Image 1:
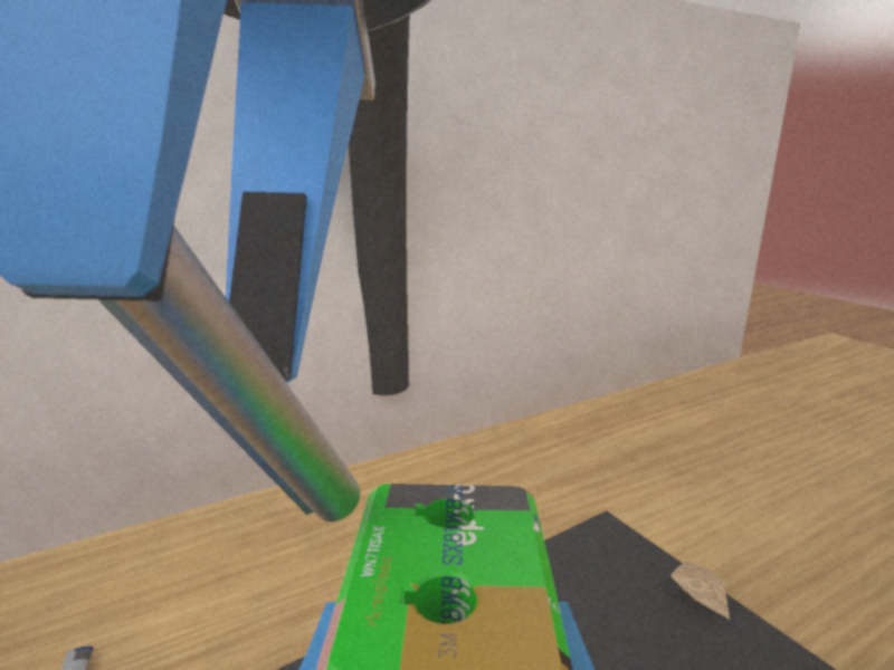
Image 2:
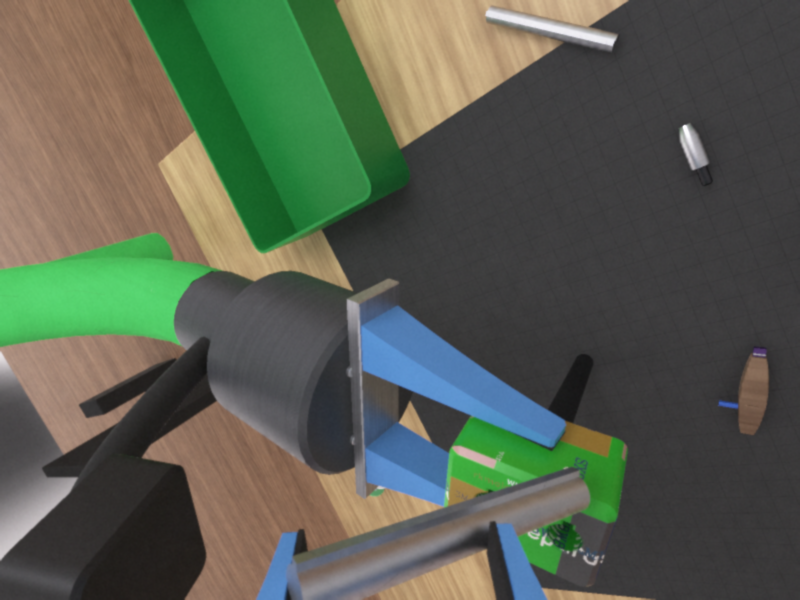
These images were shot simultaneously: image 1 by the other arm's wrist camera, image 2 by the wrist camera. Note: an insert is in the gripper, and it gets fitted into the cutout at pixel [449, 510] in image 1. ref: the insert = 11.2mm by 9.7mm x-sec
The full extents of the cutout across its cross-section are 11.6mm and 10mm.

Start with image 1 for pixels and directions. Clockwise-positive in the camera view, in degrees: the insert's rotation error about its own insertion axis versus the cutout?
-16°
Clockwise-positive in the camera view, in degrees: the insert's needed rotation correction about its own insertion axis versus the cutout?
16°
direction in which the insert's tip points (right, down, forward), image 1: [0.19, 0.65, 0.73]
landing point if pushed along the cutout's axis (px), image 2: [576, 484]
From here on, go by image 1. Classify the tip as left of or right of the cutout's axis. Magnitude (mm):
21.9 mm left
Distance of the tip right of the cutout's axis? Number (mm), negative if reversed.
-21.9
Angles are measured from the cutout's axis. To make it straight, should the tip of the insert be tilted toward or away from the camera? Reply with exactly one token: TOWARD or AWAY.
TOWARD
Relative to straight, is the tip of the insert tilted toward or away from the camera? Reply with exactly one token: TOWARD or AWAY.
AWAY
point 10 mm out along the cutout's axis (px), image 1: [449, 465]
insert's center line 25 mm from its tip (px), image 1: [283, 431]
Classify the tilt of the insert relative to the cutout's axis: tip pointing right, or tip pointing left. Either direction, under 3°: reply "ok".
right
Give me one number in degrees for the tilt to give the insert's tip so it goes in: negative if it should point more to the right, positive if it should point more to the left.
+15°
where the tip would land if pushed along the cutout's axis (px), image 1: [337, 510]
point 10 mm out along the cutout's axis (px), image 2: [556, 568]
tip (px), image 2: [574, 491]
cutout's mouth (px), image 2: [563, 539]
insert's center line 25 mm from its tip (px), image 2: [504, 517]
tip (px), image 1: [336, 497]
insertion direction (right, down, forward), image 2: [0.48, -0.39, 0.79]
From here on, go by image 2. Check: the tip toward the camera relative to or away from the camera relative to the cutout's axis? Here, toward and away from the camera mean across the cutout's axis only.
toward
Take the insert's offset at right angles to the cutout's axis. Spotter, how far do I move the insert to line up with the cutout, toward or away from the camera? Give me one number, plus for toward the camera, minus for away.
-22.0 mm
